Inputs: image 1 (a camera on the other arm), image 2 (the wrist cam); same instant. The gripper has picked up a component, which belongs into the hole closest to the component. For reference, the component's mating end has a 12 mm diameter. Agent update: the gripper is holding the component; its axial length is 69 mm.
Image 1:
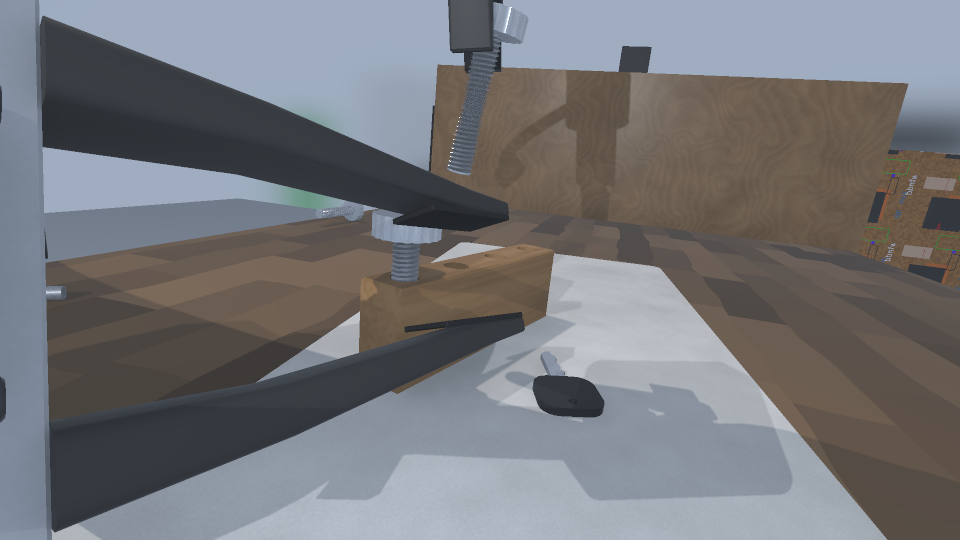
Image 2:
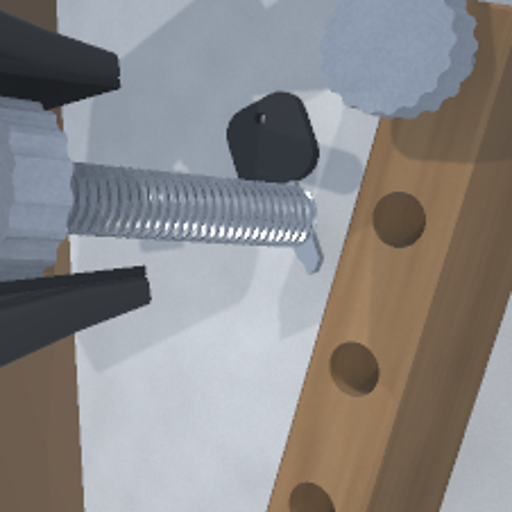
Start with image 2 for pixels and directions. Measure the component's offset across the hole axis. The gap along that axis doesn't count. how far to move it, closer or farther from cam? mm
farther, 2.4 mm
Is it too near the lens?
Yes
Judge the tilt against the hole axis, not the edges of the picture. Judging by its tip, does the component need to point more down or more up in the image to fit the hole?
up
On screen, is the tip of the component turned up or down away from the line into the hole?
down
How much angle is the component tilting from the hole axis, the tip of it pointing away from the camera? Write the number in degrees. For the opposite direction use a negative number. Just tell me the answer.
-10
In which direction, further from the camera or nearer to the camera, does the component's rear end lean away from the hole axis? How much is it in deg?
Further, 10°
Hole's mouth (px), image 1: (456, 265)
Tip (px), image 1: (458, 172)
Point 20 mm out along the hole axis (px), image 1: (459, 225)
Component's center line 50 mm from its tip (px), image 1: (484, 58)
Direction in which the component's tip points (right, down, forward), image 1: [-0.24, 0.91, 0.33]
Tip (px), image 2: (295, 216)
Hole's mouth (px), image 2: (398, 219)
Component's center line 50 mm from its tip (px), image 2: (75, 198)
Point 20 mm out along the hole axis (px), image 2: (352, 219)
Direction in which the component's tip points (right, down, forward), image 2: [0.84, 0.08, 0.54]
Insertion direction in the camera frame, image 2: [0.73, 0.03, 0.68]
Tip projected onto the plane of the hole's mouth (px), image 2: (408, 218)
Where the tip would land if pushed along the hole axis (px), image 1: (451, 265)
